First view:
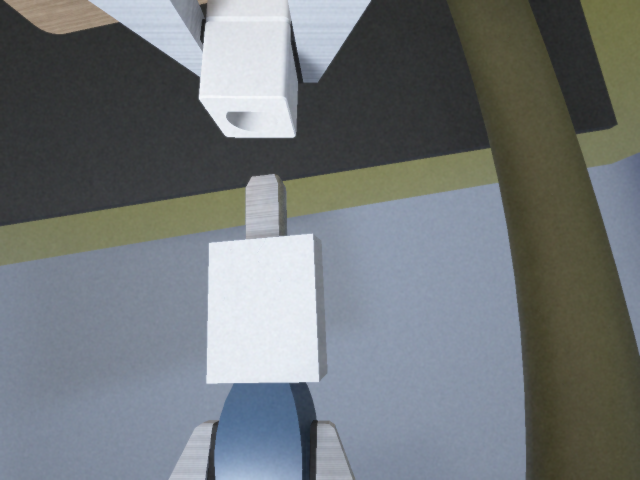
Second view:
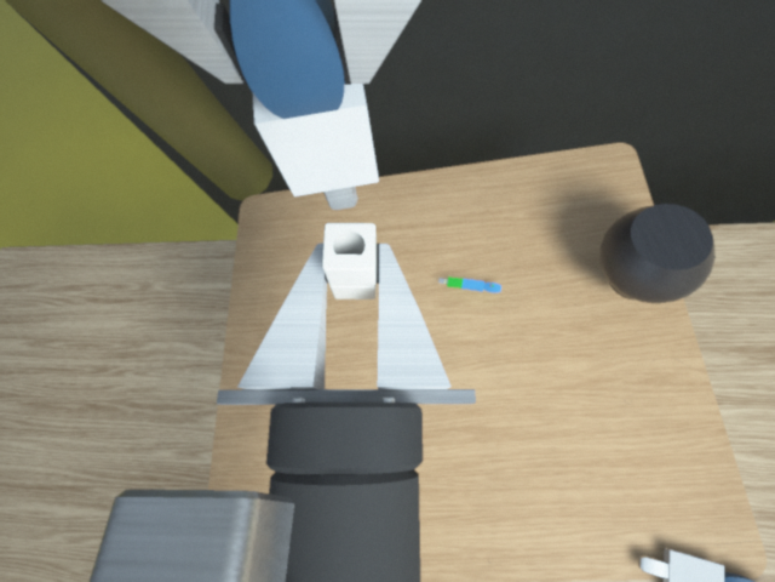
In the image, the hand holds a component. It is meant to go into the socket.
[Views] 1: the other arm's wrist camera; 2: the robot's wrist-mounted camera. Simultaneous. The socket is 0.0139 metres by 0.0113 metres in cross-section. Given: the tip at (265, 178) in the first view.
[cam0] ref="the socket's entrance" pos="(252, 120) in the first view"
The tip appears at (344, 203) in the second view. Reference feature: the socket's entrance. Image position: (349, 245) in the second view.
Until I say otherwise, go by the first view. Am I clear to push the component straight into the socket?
No. Swing the component's rear end 3° to the left and 3° further from the camera, pivoting on its tip. Roll it 10° clockwise, as seen from its rear end. Move the component 4.8 mm to the left and 12.6 mm nearer to the camera. Then push it straight in.
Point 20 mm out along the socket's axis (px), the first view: (248, 189)
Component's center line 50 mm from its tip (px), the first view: (268, 346)
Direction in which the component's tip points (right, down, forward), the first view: [-0.05, -0.98, 0.19]
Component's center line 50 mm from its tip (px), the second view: (315, 119)
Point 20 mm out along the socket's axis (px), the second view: (344, 223)
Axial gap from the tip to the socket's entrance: 12.1 mm
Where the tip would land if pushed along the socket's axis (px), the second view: (346, 217)
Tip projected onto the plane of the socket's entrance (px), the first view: (267, 141)
